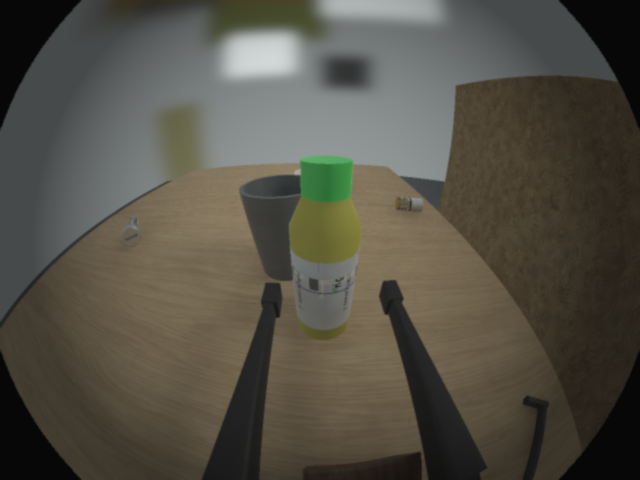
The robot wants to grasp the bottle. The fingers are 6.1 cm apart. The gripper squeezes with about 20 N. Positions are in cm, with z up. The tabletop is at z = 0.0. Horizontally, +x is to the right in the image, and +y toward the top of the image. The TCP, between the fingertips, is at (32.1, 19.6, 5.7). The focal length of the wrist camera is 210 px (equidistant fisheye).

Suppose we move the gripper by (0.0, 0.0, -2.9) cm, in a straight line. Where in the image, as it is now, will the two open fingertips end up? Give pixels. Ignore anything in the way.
(286, 319) and (372, 317)

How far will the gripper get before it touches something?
About 0.9 cm
